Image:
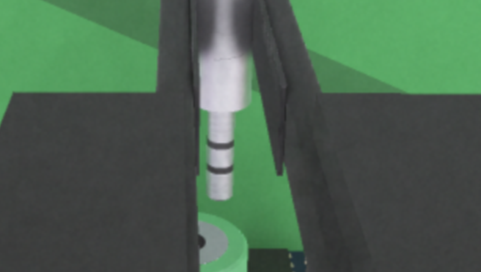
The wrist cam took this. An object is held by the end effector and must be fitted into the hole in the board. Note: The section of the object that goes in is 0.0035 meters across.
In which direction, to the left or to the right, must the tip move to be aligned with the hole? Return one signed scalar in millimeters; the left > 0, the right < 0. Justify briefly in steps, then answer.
Tip at [219, 196], hole at [189, 242]
Gap along the axis ≈ 3.4 mm
Pushed straight in, it lands at [218, 219]
Its miss has a component of 29.3 px to the right
Scale that way ≈ 7.71 px/mm
Offset = 29.3 / 7.71 = 3.8 mm
Answer: 3.8
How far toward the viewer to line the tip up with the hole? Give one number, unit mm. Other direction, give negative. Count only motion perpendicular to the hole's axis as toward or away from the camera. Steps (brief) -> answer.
Tip at [219, 196], hole at [189, 242]
Gap along the axis ≈ 3.4 mm
Pushed straight in, it lands at [218, 219]
Its miss has a component of 23.4 px away from the viewer
Scale that way ≈ 4.36 px/mm
Offset = 23.4 / 4.36 = 5.4 mm
Answer: 5.4
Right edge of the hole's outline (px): [206, 242]
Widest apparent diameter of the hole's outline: 33 px
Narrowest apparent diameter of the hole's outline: 19 px
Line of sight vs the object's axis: 59°
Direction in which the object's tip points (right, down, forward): [-0.01, 0.95, 0.30]
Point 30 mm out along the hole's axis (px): [191, 20]
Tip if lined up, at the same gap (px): [189, 218]
